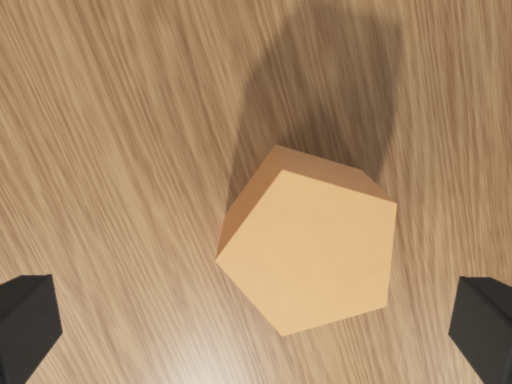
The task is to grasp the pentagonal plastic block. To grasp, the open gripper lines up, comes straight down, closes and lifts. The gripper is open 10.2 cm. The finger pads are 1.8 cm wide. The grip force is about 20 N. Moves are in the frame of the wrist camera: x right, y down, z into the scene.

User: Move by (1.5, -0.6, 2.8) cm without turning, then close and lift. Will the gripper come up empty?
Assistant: Yes.
